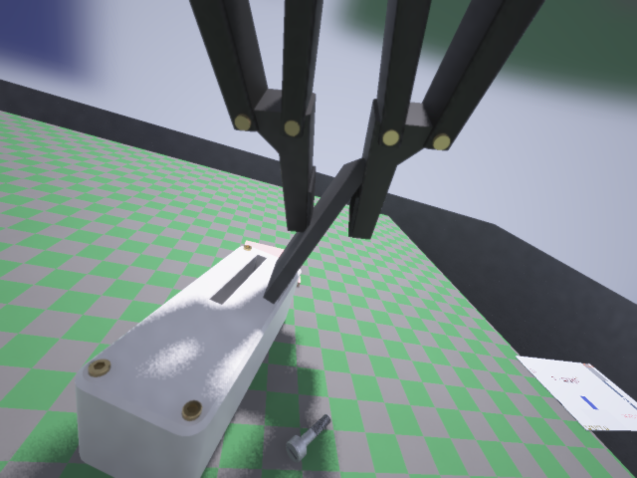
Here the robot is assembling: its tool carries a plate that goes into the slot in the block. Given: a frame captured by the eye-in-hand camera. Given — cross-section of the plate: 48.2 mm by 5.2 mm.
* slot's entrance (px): (242, 274)
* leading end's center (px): (274, 279)
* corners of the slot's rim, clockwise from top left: (209, 298), (257, 253), (267, 257), (222, 304)
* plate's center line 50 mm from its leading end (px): (337, 191)
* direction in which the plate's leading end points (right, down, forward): [-0.58, 0.80, 0.15]
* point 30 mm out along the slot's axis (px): (255, 220)
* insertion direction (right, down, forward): [-0.30, 0.87, 0.39]
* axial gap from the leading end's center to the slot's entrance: 7.0 mm
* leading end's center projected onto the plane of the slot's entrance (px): (271, 291)
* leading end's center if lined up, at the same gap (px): (245, 263)
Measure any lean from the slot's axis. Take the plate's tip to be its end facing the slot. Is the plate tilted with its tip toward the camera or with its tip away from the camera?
It's tilted 10° with its tip toward the camera.
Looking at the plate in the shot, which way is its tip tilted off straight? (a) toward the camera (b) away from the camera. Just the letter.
a
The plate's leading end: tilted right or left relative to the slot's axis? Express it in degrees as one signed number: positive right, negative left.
-19
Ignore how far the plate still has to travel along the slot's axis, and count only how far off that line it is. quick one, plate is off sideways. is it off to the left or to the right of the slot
to the right
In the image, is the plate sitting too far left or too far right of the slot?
Right
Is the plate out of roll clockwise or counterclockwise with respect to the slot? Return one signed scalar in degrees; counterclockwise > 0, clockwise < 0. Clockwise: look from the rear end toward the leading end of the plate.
10
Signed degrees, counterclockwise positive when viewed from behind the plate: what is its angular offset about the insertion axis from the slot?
+10
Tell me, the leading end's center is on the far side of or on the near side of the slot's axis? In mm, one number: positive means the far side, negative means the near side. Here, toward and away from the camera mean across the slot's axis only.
-8.1
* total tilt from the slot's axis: 22°
